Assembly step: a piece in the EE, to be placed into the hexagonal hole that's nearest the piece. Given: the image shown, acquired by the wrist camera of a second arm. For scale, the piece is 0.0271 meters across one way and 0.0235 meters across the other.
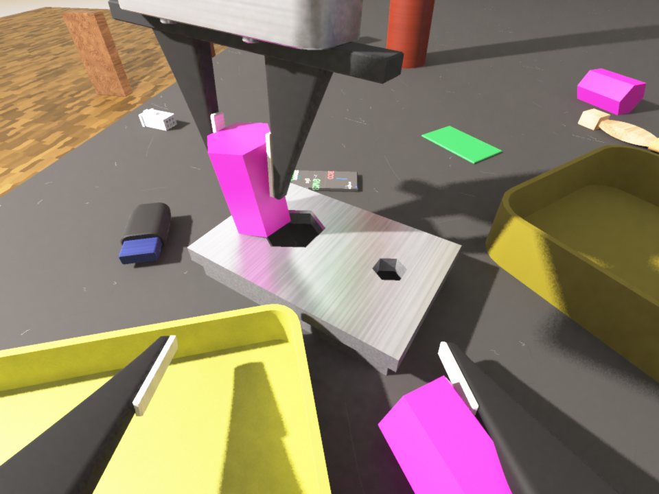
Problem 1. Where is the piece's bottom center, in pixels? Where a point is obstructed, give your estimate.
(263, 217)
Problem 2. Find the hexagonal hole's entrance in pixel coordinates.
(292, 227)
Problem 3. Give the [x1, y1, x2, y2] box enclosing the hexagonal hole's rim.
[263, 211, 321, 245]
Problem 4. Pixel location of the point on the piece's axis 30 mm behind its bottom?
(245, 160)
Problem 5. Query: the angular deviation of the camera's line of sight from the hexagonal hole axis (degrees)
50.7°
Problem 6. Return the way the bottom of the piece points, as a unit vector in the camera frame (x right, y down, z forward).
[0.08, 0.70, 0.71]
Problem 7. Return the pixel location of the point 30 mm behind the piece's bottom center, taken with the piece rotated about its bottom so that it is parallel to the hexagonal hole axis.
(252, 158)
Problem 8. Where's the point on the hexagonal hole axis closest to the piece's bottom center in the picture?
(292, 225)
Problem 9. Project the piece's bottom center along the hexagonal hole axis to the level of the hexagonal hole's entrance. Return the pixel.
(263, 220)
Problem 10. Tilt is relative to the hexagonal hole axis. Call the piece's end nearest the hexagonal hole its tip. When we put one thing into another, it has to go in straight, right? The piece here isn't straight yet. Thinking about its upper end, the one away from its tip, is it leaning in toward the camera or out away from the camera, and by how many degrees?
In toward the camera, 1.7 degrees.
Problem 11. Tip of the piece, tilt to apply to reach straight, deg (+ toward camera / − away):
1.7°
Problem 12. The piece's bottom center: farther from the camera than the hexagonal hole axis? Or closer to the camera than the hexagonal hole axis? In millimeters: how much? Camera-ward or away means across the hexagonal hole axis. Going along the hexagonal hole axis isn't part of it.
farther, 8 mm
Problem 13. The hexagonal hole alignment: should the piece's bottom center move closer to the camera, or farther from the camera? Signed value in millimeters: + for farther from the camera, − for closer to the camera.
-8
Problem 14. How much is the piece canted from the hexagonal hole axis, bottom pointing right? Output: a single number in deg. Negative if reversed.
5.3
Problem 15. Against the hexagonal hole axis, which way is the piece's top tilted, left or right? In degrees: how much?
left, 5.3°
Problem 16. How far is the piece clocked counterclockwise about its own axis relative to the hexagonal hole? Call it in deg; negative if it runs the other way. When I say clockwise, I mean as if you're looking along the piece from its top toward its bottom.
-12.2
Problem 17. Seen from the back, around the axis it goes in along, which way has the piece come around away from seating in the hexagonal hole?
Clockwise
